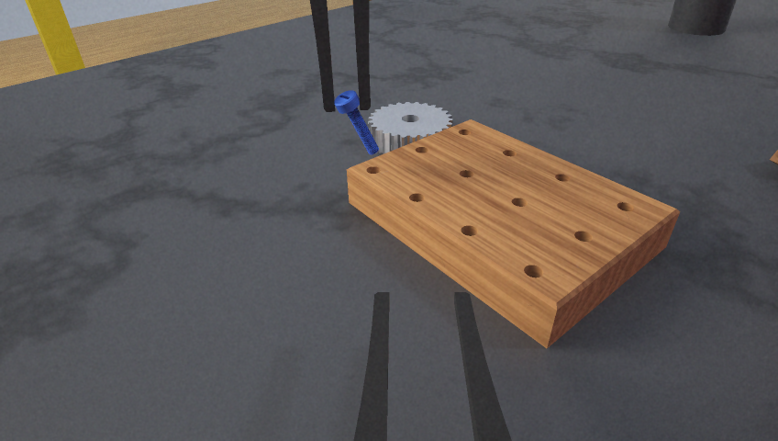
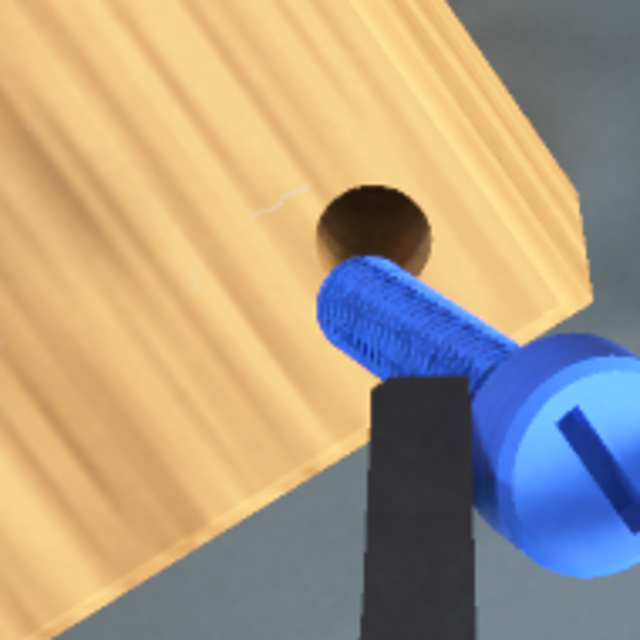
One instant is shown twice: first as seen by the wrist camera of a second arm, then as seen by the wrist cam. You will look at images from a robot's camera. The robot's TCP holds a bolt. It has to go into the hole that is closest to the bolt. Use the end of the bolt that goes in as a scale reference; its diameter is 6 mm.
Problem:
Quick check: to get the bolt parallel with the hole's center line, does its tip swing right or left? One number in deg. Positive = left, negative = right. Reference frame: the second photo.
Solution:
-23
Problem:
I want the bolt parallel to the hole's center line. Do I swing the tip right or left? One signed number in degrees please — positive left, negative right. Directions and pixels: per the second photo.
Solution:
-23
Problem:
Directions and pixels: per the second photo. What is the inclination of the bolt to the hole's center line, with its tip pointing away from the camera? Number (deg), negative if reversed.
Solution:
+6
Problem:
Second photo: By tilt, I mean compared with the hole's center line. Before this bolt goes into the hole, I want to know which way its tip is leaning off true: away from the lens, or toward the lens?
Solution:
Away from the lens
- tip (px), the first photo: (373, 151)
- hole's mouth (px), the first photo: (373, 170)
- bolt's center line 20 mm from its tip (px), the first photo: (356, 119)
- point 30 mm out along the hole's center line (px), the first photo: (371, 115)
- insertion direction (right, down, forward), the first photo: [0.01, 0.82, 0.58]
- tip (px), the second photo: (360, 302)
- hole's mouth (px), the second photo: (373, 240)
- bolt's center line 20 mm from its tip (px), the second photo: (500, 398)
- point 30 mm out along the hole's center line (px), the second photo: (366, 434)
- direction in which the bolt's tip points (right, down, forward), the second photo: [-0.39, -0.13, 0.91]
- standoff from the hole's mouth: 11.0 mm
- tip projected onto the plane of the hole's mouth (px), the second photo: (363, 238)
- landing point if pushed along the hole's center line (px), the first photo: (374, 170)
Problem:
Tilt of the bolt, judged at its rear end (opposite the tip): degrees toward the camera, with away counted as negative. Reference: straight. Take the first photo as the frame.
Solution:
6°
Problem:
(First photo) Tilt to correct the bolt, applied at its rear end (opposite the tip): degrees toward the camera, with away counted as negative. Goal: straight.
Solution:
-6°
